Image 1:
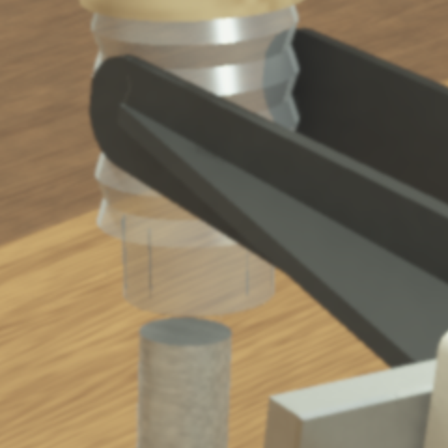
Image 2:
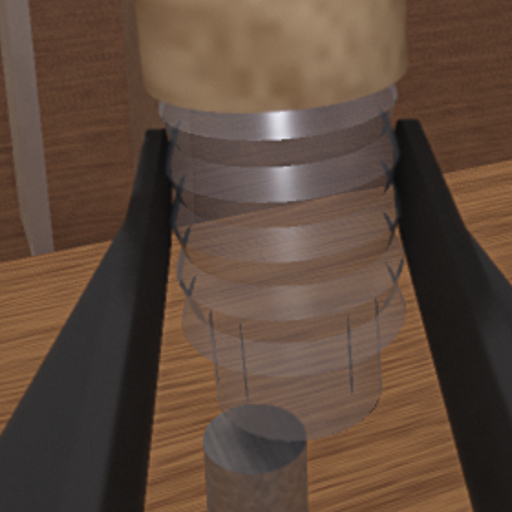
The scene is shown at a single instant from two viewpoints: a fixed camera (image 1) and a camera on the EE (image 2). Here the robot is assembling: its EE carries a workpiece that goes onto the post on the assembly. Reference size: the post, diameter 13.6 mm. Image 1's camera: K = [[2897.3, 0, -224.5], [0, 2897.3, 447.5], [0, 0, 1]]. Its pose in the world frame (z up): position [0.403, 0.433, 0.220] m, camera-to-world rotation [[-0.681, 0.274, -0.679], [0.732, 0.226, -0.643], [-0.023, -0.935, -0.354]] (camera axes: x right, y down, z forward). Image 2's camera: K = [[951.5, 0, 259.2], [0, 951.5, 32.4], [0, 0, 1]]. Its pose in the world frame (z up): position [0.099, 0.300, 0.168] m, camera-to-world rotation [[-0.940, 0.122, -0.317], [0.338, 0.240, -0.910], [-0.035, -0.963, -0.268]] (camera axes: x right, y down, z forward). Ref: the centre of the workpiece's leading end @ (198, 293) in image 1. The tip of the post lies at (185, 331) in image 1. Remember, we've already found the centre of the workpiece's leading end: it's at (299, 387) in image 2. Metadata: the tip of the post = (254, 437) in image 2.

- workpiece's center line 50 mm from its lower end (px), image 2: (272, 30)
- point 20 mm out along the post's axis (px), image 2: (248, 301)
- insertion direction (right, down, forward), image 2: [0.04, 0.96, 0.27]
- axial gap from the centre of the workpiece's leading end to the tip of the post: 3.3 mm
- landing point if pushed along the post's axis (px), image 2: (299, 408)
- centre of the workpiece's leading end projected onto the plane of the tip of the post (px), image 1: (198, 314)
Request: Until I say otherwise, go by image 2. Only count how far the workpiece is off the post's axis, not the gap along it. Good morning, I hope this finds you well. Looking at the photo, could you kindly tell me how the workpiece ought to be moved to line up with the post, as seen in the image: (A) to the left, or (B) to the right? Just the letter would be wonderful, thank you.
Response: A
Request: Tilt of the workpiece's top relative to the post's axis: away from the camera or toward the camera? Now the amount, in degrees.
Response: away, 1°
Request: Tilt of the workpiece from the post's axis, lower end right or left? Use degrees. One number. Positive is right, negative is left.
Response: 2
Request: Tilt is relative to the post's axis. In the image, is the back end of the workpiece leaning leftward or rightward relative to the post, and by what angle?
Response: Leftward, 2°
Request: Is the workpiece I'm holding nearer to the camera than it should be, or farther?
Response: It's farther than it should be.
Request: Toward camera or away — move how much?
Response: 5.5 mm toward the camera.
